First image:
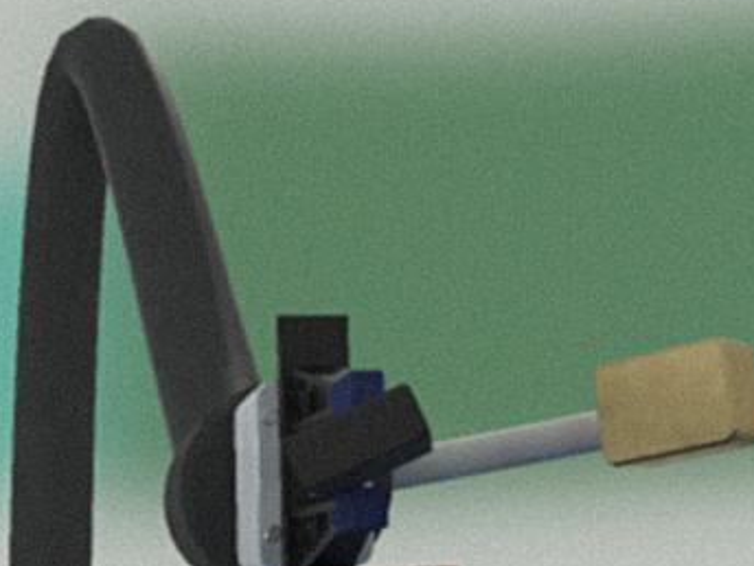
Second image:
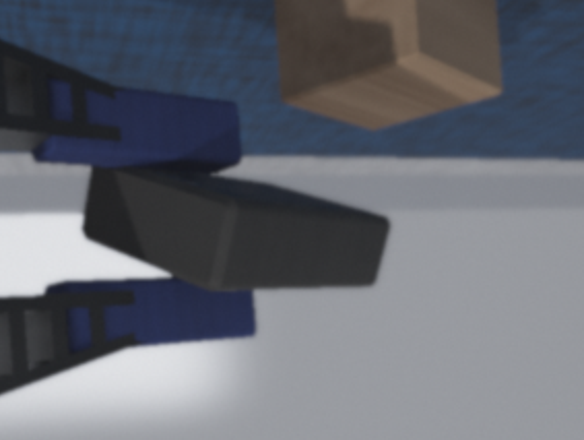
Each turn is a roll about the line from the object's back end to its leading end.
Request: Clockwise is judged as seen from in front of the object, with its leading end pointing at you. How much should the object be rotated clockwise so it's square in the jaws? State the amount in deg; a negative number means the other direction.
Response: 22

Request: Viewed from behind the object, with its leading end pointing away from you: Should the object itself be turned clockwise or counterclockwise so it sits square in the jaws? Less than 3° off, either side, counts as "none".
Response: counterclockwise

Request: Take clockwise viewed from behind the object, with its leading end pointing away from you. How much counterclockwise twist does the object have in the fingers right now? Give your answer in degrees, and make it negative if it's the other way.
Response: -22

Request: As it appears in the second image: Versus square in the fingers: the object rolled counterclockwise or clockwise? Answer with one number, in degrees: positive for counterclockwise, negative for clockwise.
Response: -22

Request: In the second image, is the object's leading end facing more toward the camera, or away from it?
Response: away
